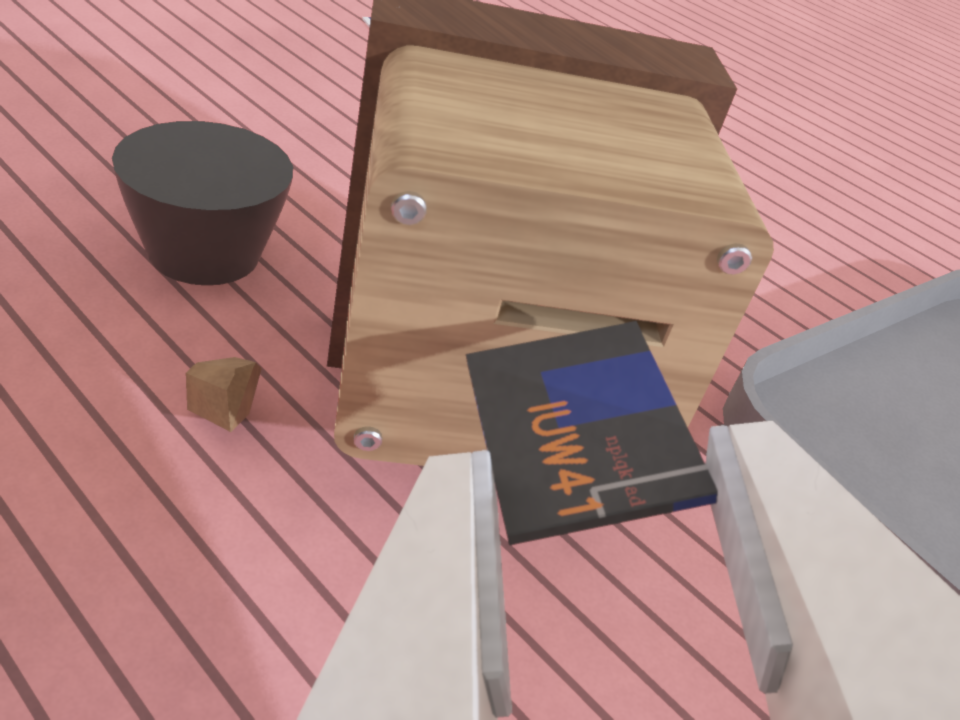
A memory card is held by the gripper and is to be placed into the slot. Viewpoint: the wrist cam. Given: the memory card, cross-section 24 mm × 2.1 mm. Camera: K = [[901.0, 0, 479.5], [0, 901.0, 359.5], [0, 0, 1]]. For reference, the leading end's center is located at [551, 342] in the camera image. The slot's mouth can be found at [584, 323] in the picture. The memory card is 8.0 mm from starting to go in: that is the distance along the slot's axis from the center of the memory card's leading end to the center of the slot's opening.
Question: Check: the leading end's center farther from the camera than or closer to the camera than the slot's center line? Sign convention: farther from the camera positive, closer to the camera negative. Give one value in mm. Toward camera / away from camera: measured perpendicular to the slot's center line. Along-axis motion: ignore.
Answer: -4
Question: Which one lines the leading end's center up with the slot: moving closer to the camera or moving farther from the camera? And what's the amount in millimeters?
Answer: Farther, 4 mm
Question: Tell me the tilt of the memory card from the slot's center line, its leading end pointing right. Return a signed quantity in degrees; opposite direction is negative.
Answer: -7
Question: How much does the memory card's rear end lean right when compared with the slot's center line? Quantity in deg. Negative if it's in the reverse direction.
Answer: 7
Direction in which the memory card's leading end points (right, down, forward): [-0.16, -0.63, 0.76]
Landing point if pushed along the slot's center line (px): [545, 307]
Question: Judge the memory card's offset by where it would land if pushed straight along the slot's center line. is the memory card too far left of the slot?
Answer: yes
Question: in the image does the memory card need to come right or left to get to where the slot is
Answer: right
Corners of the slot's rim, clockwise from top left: [502, 301], [670, 325], [662, 344], [496, 322]
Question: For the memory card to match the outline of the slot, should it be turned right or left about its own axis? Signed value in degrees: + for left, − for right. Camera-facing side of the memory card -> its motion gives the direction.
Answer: -18
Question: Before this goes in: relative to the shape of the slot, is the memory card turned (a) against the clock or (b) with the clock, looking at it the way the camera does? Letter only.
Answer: a
